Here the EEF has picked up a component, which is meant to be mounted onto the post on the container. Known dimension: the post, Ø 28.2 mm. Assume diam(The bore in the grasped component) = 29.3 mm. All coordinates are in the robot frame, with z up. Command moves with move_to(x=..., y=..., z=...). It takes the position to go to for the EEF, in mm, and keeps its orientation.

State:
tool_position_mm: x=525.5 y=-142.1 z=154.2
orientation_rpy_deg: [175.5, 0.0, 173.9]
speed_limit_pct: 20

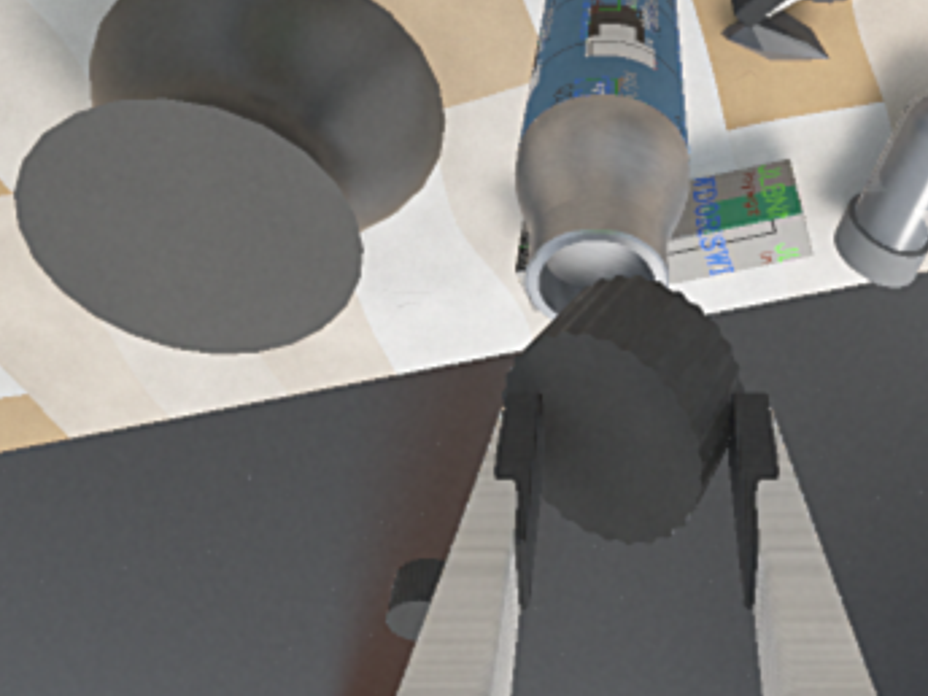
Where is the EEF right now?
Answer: x=525.5 y=-142.1 z=154.2
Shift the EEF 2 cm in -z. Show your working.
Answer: Now at x=525.5 y=-142.1 z=154.2
Move by x=0.0 y=0.0 z=-20.0
x: 525.5 + 0.0 = 525.5
y: -142.1 + 0.0 = -142.1
z: 154.2 - 20.0 = 134.2
So: move_to(x=525.5, y=-142.1, z=134.2)
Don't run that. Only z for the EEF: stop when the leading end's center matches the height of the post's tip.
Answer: move_to(x=525.5, y=-142.1, z=133.4)
